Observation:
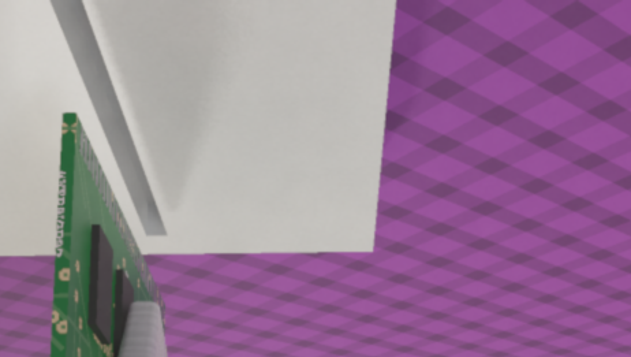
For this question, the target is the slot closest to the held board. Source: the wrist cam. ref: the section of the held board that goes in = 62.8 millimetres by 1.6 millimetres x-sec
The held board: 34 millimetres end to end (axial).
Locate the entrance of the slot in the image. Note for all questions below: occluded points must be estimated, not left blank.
(120, 142)

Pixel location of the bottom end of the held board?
(123, 226)

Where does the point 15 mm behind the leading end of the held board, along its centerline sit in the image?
(121, 326)

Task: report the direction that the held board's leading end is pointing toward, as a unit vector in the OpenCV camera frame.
[-0.06, -0.94, 0.32]

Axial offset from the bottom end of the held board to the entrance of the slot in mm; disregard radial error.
10.3 mm

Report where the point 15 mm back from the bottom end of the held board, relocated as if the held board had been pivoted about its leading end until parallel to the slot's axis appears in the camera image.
(118, 326)

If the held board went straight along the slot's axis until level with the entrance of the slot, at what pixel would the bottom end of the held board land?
(127, 161)

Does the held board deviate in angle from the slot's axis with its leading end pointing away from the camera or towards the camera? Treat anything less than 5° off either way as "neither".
neither

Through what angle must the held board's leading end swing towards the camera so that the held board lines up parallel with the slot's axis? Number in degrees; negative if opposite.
0

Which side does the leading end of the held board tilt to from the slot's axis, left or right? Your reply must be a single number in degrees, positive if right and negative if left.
-1

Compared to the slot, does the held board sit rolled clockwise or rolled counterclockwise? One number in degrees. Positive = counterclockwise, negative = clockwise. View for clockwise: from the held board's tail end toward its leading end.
1

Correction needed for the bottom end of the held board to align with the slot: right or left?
Left

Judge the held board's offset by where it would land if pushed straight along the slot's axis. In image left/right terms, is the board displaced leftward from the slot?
No

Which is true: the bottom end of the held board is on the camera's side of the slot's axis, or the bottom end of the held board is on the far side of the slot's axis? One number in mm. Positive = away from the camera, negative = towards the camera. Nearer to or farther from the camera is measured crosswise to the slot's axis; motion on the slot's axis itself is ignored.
5.7
